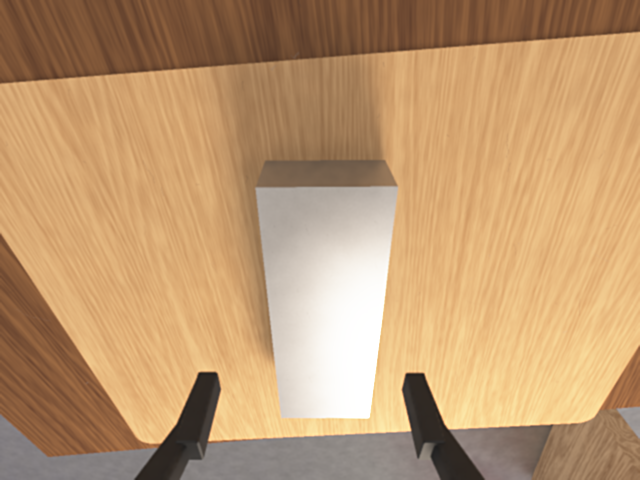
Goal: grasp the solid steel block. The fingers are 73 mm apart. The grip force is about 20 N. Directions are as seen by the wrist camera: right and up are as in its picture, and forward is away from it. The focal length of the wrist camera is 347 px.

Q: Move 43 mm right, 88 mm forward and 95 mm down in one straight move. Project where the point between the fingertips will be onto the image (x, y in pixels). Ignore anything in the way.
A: (380, 470)

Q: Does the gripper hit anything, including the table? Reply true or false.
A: false

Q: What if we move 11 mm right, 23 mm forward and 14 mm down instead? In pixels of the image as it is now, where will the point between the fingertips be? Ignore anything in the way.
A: (336, 390)

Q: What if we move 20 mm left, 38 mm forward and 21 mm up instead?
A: (274, 309)

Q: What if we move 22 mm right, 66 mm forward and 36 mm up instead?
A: (352, 273)

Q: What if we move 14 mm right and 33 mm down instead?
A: (346, 462)

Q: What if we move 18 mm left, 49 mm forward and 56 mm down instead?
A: (280, 446)

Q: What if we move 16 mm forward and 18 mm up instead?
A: (312, 324)

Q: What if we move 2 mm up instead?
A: (311, 375)

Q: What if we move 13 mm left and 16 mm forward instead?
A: (284, 366)
